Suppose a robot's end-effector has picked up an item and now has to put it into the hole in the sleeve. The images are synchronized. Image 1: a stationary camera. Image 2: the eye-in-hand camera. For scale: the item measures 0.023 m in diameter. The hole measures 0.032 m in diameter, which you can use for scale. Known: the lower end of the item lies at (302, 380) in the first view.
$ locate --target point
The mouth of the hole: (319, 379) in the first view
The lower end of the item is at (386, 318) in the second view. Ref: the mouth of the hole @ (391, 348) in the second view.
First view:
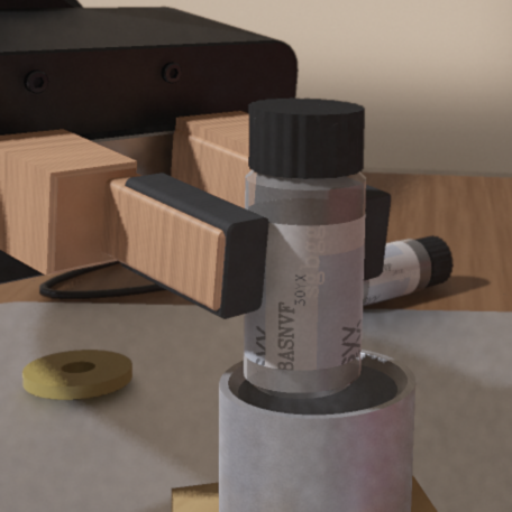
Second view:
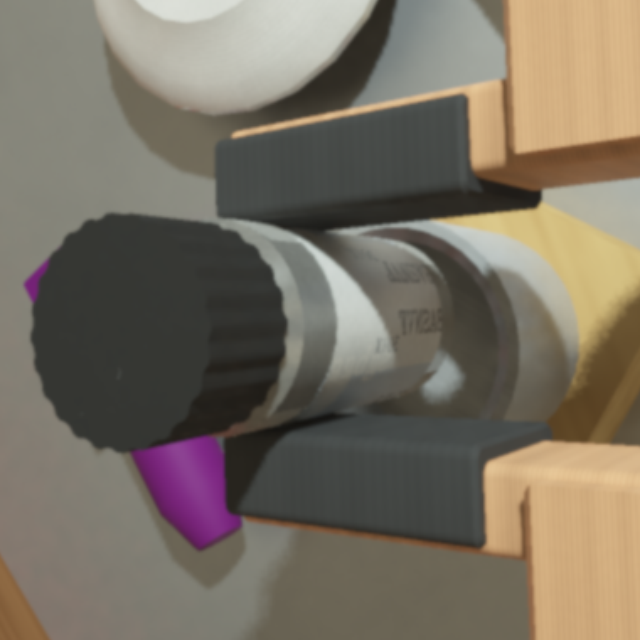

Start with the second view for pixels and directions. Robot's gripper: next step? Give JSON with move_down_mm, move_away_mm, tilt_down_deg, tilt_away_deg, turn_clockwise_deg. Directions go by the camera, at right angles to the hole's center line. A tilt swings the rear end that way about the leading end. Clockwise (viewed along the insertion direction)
{"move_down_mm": 4.4, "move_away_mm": 0.2, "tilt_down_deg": 0, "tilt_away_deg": 0, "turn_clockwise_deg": 0}
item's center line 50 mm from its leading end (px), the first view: (307, 135)
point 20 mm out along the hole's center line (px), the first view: (320, 285)
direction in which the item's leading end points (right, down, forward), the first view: [-0.06, 0.98, 0.20]
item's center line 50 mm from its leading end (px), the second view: (157, 330)
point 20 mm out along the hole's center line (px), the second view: (322, 356)
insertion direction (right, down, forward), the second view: [0.48, 0.01, 0.88]
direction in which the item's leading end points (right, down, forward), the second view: [0.48, 0.01, 0.88]
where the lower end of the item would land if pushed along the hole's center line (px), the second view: (389, 318)
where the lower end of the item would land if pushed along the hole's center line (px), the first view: (302, 385)

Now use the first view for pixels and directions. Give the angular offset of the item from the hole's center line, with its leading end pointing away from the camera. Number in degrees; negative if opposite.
0

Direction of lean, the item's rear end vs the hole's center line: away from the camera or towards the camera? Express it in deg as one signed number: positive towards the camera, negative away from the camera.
0
